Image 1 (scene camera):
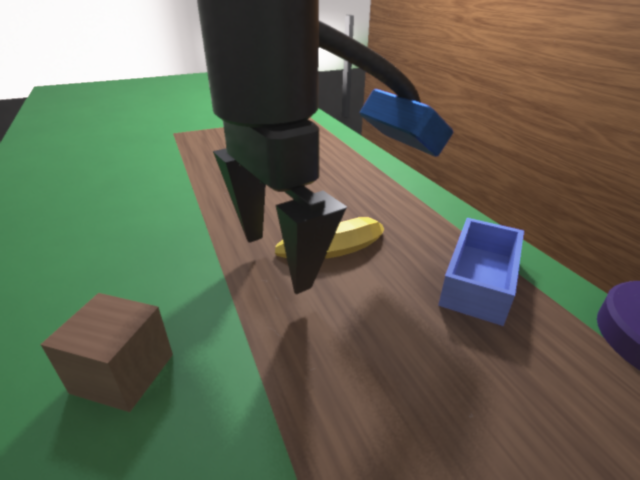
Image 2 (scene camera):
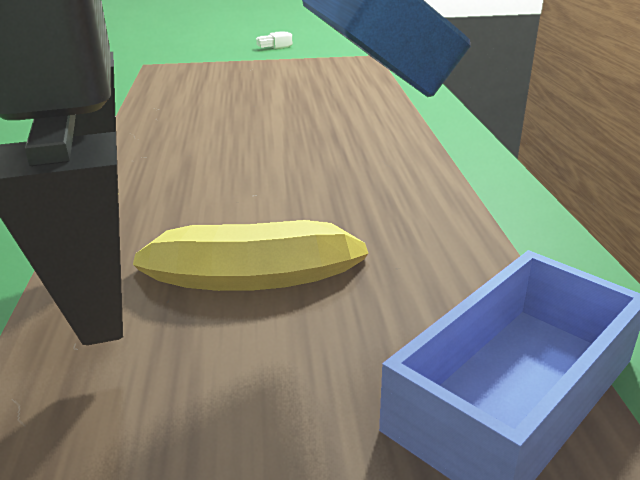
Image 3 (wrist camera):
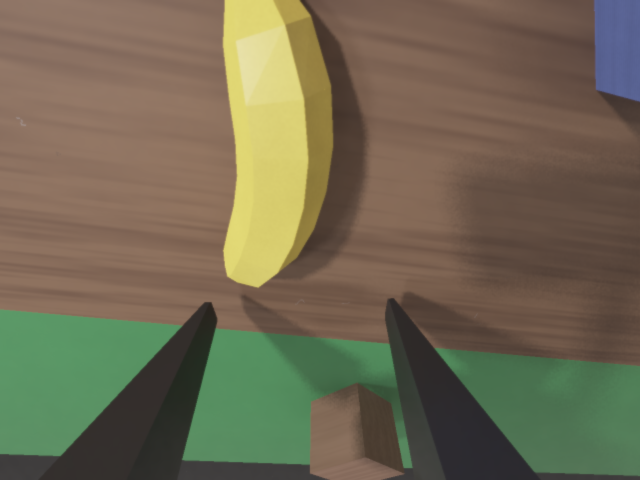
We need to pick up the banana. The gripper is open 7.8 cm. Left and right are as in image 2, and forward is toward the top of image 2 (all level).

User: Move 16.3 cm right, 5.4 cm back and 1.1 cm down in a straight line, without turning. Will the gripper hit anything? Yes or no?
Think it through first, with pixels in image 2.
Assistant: Path of the gripper's tip: (104, 281) to (530, 390)
Height above the table: 1.4 cm to 0.3 cm
After 1.9 cm, a finger hits the banana at (151, 243).
Answer: Yes
